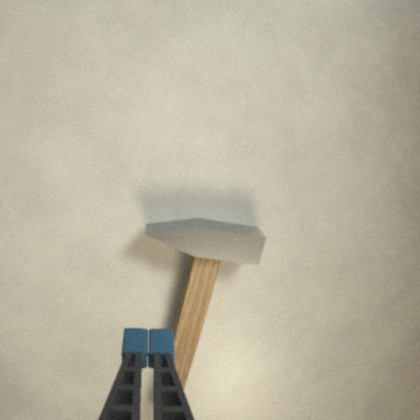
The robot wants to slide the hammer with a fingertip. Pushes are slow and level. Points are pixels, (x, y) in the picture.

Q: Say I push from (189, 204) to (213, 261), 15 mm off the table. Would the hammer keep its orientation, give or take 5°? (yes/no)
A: yes

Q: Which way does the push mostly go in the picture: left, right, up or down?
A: down
